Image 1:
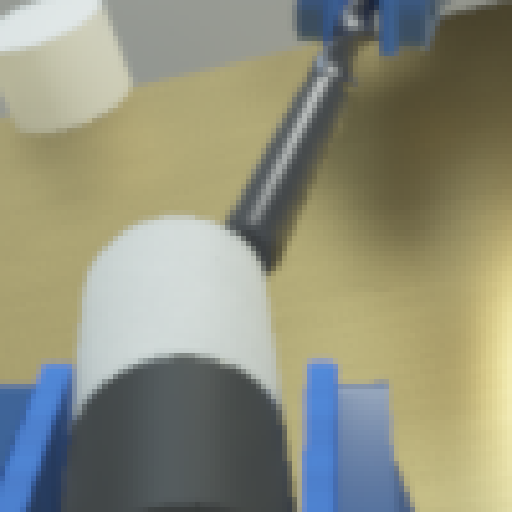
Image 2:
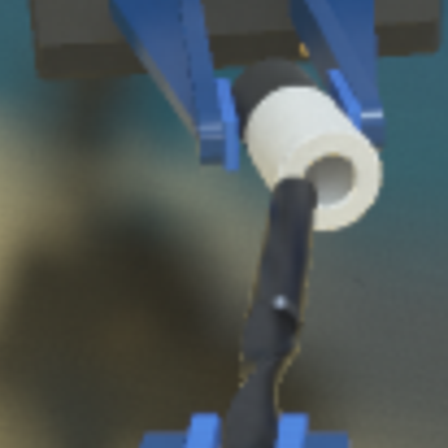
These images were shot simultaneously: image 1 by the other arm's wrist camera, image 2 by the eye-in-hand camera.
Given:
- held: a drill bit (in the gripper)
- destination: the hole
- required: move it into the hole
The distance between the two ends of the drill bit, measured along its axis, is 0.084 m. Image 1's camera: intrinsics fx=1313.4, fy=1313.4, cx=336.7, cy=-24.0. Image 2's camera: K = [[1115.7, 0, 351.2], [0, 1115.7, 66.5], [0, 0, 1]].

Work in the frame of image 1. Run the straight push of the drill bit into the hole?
No. Swing the drill bit's back end 18.3 deg to the left, pivoting on its leading end. Move the drill bit 6.9 mm to the left and 0.8 mm away from the viewer. Then push it straight in.
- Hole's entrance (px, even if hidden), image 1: [175, 296]
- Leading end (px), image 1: [245, 255]
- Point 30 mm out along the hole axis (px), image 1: [173, 156]
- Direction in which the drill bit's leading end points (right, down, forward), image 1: [-0.19, 0.32, -0.93]
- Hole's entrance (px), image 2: [330, 181]
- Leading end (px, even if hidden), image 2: [294, 194]
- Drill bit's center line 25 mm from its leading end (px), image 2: [282, 274]
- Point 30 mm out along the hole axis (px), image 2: [394, 269]
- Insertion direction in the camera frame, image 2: [-0.30, -0.29, 0.91]
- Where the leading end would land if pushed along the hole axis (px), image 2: [286, 182]
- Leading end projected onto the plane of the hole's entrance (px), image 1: [248, 282]
